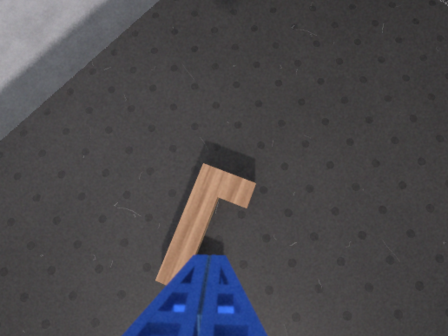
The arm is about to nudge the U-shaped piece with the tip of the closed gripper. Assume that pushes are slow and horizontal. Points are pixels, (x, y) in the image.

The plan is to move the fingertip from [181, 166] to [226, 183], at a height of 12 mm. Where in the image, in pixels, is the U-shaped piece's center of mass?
[203, 227]

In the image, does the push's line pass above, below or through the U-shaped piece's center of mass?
Above it

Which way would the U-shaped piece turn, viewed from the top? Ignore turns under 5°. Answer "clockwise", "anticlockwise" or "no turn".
clockwise
